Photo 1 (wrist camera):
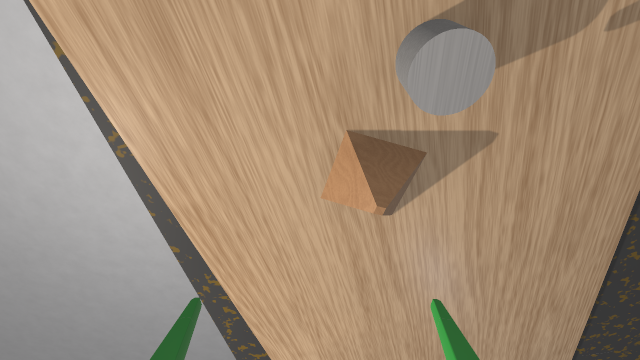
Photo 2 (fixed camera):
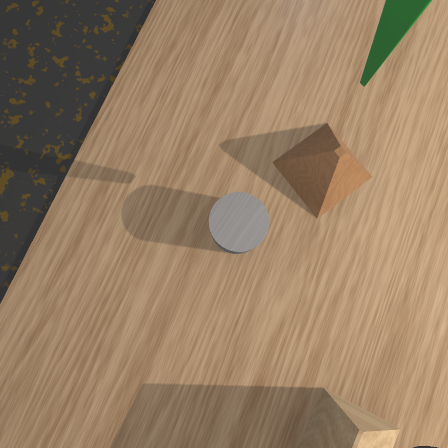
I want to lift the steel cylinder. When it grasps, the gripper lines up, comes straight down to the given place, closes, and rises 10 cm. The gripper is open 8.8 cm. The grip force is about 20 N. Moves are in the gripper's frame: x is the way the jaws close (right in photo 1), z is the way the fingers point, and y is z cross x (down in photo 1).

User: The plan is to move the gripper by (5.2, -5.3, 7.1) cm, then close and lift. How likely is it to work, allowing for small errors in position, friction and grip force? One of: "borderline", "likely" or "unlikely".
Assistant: unlikely

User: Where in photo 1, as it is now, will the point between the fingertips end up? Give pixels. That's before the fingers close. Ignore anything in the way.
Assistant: (426, 102)
